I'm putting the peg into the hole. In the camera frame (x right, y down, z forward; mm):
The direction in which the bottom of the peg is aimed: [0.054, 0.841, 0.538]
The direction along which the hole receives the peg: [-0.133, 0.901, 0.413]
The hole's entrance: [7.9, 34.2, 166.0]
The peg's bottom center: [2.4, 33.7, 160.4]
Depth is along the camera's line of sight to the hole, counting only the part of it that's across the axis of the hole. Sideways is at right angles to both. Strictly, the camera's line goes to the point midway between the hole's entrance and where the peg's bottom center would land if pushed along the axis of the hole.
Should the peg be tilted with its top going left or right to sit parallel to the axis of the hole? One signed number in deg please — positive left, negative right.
-9

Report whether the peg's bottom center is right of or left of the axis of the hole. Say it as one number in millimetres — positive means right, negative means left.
-5

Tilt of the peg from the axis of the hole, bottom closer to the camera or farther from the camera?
Farther

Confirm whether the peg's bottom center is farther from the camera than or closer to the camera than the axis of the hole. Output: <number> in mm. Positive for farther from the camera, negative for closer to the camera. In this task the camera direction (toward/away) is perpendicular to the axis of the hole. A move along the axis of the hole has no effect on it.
-6
